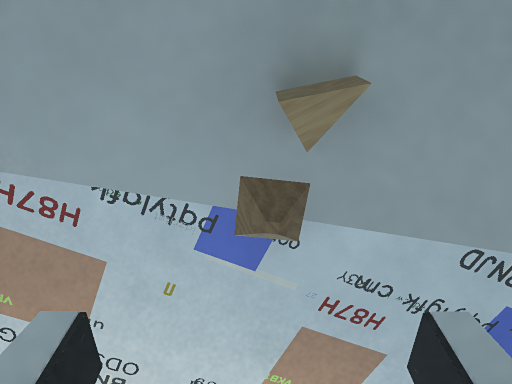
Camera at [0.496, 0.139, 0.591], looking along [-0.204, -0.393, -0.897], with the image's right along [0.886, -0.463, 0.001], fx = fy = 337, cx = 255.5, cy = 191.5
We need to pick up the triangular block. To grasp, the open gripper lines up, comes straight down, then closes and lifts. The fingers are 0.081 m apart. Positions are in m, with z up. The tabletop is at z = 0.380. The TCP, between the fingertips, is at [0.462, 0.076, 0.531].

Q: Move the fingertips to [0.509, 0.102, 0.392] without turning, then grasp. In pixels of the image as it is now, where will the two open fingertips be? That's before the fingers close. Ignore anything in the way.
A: [235, 78] and [378, 78]

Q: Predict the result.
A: It's held firmly, and lifts cleanly.

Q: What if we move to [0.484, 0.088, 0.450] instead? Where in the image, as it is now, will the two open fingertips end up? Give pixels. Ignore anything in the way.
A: [194, 152] and [378, 153]

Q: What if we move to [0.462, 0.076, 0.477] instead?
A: [153, 226] and [356, 226]

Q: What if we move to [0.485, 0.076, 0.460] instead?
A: [207, 184] and [395, 185]

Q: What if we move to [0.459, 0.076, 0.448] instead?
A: [164, 196] and [334, 196]

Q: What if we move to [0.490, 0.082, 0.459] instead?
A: [210, 165] and [402, 166]
